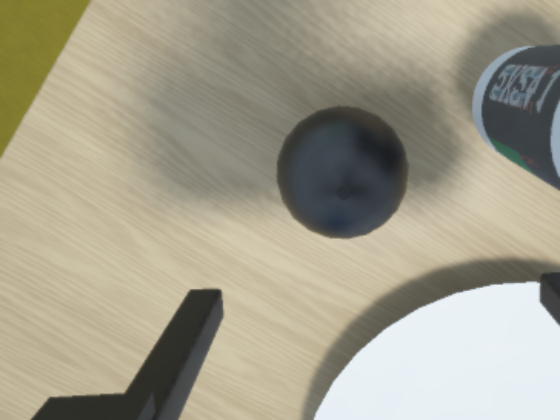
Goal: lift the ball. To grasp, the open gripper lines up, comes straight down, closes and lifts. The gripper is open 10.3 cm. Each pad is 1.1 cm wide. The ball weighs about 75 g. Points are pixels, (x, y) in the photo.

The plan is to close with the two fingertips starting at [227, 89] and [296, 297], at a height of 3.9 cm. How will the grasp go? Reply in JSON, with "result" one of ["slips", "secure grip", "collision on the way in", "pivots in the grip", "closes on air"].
{"result": "closes on air"}
